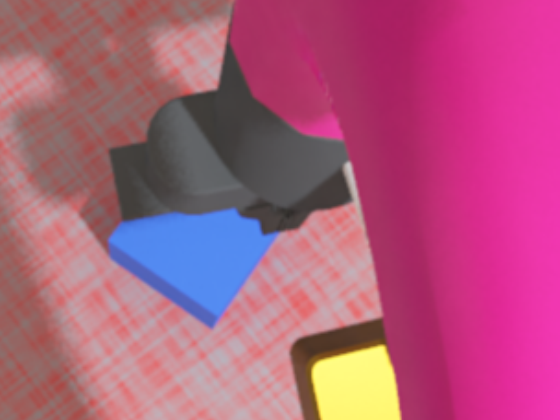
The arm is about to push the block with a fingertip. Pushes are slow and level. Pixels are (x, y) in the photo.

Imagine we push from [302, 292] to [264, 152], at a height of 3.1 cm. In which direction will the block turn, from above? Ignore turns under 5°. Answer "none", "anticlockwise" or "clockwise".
anticlockwise
